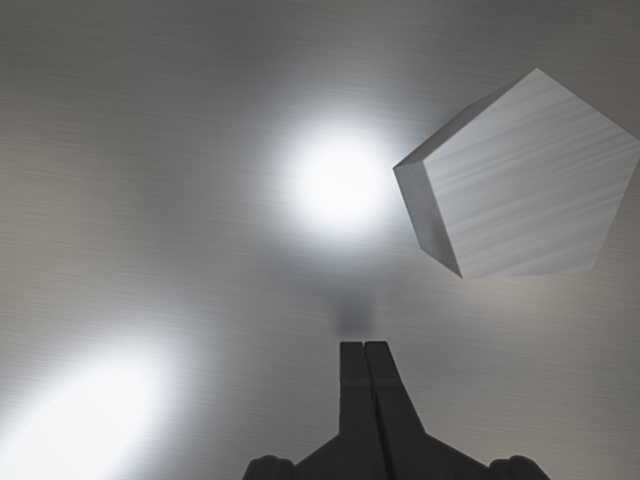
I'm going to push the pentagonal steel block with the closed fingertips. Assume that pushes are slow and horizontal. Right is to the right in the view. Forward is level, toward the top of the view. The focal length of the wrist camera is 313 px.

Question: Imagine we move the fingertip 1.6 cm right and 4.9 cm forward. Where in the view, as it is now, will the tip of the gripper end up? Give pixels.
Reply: [424, 205]

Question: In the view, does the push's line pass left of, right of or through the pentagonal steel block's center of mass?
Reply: Left of it

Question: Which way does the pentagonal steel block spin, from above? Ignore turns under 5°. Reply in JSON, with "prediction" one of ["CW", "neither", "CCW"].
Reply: {"prediction": "CW"}

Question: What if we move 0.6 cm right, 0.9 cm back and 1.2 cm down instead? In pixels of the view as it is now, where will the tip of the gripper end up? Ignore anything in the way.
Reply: [376, 368]
